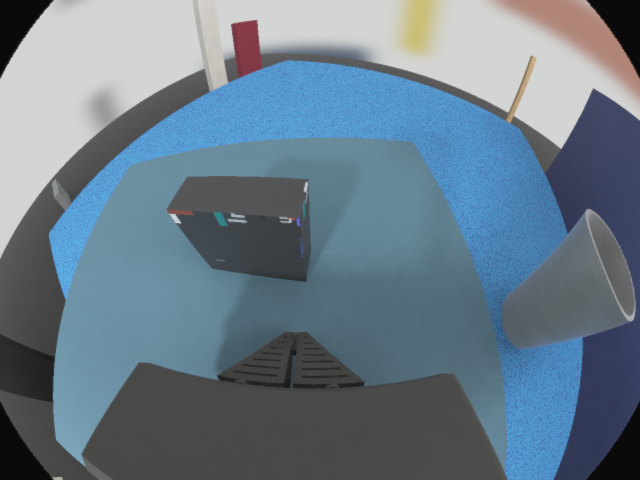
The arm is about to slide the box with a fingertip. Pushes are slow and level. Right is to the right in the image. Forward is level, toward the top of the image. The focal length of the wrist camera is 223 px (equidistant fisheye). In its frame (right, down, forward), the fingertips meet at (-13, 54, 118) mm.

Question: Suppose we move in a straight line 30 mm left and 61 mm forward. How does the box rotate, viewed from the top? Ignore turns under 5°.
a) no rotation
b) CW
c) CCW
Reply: c

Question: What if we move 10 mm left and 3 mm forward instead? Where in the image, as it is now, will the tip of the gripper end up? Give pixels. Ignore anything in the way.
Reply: (279, 328)

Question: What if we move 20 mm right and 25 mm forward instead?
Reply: (331, 294)

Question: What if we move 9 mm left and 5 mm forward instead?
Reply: (282, 326)
